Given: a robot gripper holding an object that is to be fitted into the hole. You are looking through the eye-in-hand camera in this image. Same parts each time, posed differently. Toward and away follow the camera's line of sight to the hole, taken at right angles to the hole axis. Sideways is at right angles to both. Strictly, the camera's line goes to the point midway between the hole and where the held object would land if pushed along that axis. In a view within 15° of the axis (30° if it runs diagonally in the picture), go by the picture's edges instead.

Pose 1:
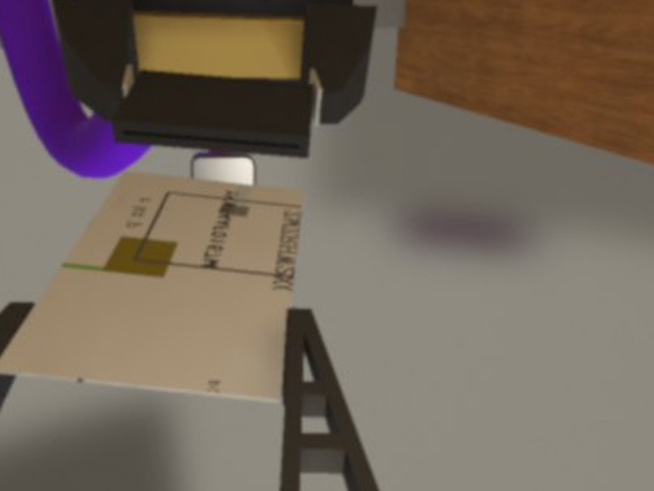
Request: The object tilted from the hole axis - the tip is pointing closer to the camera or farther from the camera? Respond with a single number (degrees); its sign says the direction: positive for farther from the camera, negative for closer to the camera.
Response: 4.0
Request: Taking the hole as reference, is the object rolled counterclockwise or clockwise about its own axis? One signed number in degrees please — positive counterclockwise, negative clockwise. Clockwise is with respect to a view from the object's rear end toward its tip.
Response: -0.9
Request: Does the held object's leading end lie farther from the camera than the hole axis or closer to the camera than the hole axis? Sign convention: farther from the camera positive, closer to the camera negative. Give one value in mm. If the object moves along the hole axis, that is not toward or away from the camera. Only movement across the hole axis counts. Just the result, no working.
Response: 6.0
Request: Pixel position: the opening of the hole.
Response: [211, 139]
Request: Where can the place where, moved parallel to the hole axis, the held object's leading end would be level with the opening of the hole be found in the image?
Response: [220, 160]
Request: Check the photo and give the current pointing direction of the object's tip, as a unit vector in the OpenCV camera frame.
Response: [0.06, -0.62, 0.78]
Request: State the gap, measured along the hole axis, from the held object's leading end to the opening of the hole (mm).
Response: 12.6 mm

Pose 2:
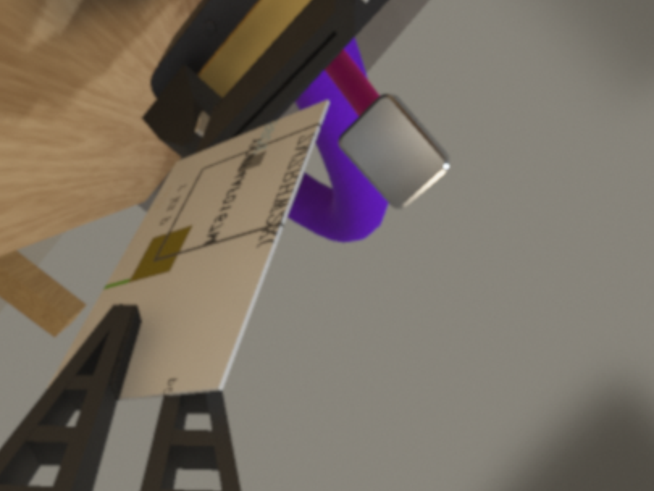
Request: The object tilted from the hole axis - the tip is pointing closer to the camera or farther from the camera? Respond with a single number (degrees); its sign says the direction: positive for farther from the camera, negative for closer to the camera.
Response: -12.4
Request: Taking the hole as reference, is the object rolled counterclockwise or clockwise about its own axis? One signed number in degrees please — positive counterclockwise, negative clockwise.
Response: -15.9
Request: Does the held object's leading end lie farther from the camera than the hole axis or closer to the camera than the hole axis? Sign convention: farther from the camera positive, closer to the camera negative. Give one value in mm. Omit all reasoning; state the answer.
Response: 6.9
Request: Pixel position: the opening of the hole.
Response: [265, 104]
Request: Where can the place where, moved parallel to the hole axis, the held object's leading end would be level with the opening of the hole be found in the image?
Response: [249, 123]
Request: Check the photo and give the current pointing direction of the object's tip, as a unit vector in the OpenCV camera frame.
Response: [0.24, -0.78, 0.58]
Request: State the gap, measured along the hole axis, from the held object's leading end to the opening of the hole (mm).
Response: 6.5 mm

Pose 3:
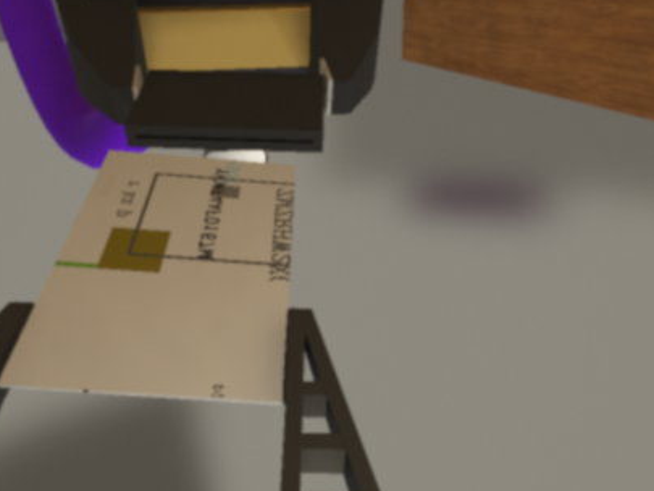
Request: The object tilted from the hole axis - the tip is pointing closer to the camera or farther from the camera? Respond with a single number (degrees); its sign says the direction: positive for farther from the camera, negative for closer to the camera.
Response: 0.4
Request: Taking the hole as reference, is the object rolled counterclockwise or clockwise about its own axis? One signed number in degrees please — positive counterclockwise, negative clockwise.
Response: -3.3
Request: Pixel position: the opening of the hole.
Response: [224, 139]
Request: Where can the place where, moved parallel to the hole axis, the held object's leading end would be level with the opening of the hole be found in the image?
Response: [208, 138]
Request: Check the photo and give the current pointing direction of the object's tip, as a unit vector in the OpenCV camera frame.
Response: [0.02, -0.71, 0.70]
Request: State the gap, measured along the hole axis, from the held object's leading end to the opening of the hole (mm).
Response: 11.8 mm

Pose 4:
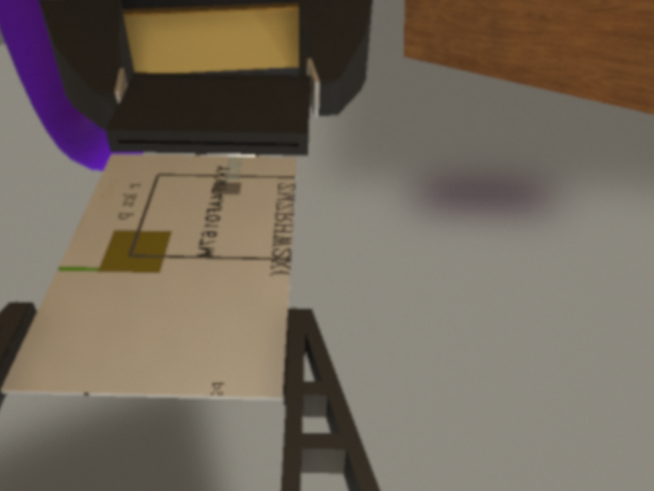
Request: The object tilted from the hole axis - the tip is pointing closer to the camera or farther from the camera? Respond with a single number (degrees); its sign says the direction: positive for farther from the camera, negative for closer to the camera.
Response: 0.0
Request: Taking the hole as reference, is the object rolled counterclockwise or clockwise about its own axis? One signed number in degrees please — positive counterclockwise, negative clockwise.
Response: 0.0
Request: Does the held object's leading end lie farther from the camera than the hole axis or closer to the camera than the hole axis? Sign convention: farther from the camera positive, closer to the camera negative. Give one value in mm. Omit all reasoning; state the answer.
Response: 0.0
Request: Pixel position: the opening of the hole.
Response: [207, 143]
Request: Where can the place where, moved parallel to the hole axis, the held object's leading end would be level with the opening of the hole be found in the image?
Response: [207, 143]
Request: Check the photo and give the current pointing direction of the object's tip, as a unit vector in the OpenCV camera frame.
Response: [0.03, -0.72, 0.70]
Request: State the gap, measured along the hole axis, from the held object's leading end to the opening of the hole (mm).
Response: 7.7 mm

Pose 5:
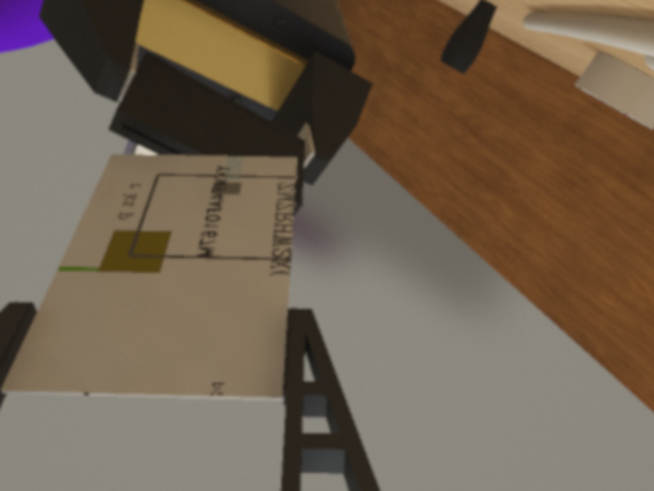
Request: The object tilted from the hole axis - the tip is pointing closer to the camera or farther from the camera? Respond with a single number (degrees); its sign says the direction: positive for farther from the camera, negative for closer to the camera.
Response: 0.0
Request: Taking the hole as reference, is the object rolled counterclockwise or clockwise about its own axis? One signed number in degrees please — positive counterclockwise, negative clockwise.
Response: 30.7
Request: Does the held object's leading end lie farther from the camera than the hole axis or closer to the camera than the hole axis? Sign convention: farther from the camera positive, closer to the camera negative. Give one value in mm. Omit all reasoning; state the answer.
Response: -4.7
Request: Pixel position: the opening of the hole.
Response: [209, 169]
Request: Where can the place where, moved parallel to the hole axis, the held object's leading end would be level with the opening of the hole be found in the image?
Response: [205, 153]
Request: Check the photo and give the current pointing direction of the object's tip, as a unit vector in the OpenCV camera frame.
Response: [0.03, -0.72, 0.70]
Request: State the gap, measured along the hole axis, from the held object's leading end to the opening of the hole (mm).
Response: 1.7 mm

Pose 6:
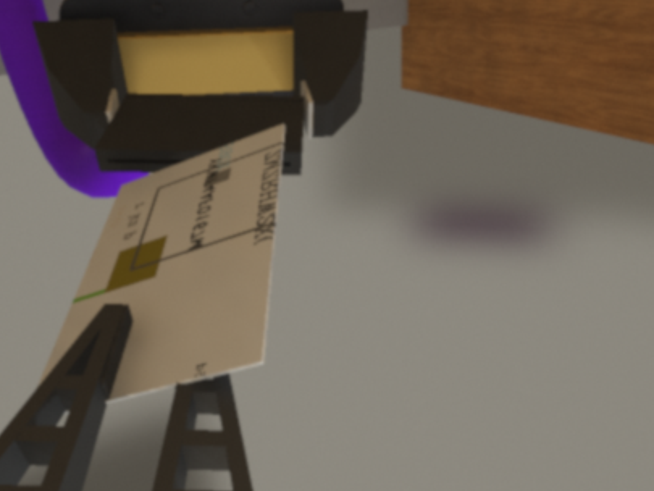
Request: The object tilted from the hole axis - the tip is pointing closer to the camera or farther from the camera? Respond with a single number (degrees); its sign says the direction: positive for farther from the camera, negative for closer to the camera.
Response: -2.5
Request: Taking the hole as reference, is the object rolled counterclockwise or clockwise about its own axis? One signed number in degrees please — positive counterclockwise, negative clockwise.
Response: 23.1
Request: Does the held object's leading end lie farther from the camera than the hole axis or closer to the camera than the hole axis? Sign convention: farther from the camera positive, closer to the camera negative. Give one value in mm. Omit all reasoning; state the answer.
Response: -2.5
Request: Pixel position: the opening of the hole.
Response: [198, 162]
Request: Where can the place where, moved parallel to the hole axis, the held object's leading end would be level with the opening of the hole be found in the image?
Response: [200, 155]
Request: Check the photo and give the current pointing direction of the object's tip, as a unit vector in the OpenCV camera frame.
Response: [0.03, -0.72, 0.70]
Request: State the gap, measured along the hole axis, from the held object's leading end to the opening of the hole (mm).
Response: 1.0 mm

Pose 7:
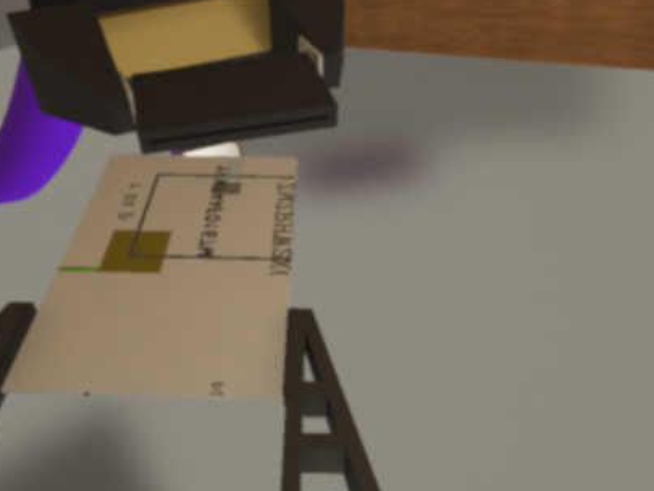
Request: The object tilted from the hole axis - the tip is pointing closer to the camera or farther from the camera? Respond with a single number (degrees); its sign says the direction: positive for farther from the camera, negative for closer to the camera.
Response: 2.5
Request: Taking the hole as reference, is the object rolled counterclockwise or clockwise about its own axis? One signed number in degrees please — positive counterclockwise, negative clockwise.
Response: -2.0
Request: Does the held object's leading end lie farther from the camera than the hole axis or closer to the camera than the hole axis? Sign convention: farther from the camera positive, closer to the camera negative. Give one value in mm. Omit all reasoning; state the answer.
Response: 0.7
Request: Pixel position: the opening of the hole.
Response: [240, 129]
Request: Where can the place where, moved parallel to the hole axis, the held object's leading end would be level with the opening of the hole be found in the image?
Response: [200, 142]
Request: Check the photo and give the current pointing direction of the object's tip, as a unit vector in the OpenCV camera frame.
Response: [0.03, -0.72, 0.70]
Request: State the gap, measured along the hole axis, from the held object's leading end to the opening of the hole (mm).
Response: 8.5 mm
